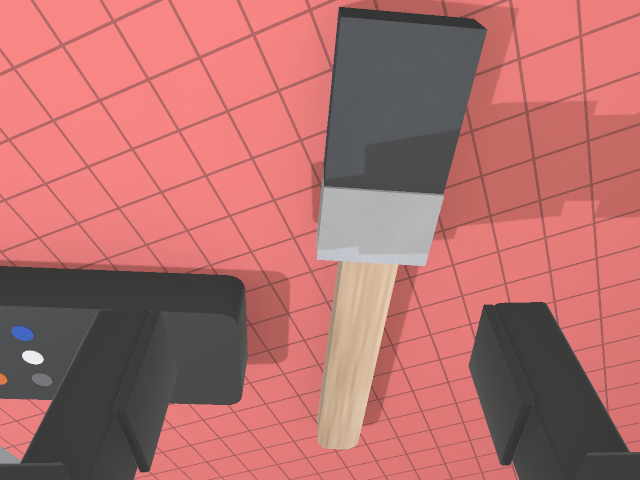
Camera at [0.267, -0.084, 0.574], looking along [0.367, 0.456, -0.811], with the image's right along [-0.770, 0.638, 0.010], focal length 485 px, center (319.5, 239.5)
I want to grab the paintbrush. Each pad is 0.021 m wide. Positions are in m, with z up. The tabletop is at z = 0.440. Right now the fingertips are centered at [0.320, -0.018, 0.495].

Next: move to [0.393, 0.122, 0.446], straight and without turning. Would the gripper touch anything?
No.

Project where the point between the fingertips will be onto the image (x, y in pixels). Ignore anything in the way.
[386, 478]

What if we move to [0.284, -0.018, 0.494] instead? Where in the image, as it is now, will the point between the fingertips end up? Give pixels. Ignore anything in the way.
[452, 259]

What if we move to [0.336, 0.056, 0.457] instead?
[412, 385]
